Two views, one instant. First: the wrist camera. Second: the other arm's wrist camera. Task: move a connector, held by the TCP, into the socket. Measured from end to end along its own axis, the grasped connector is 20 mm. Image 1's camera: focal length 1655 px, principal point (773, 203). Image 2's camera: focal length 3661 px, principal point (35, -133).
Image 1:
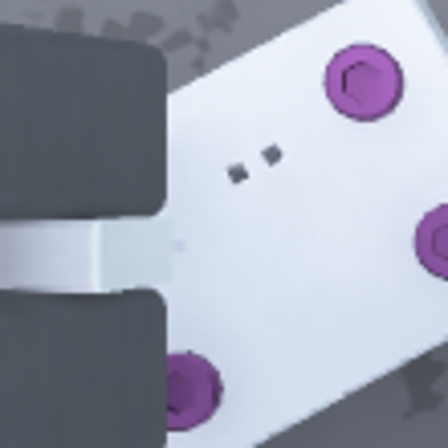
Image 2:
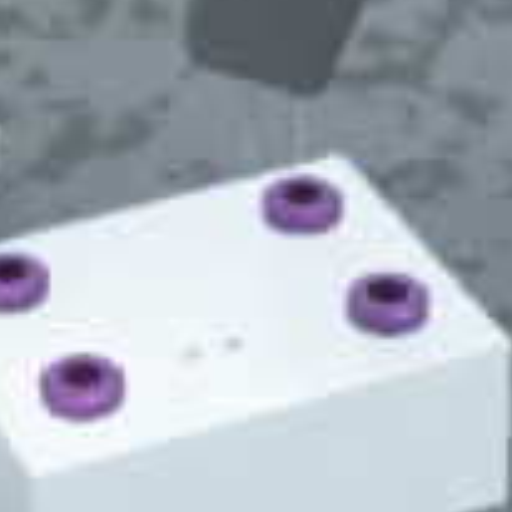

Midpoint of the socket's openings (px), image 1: (254, 164)
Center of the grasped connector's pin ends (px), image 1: (155, 246)
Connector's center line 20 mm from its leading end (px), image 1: (35, 256)
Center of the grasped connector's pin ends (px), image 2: (272, 156)
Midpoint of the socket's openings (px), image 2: (211, 348)
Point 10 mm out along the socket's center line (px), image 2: (209, 208)
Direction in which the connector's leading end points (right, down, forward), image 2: [0.04, 0.88, 0.47]
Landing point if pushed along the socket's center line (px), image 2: (273, 301)
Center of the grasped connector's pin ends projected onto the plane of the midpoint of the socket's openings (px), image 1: (201, 241)
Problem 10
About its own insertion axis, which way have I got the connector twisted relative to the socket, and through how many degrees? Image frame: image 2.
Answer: Clockwise, through 29 degrees.
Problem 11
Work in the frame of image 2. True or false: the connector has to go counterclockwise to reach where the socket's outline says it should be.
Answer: True.
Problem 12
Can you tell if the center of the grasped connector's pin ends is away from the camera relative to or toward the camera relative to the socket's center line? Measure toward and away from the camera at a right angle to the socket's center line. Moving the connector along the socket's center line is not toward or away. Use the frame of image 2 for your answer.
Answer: Away
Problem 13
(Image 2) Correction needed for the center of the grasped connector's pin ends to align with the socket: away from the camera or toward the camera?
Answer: Toward
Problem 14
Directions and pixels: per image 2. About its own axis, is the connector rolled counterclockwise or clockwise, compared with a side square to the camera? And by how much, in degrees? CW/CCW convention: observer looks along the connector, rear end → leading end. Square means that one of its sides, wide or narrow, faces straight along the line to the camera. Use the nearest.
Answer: Hard to tell from this view: somewhere between 8° clockwise and 28° counterclockwise. I'd look again from closer, or from another side.
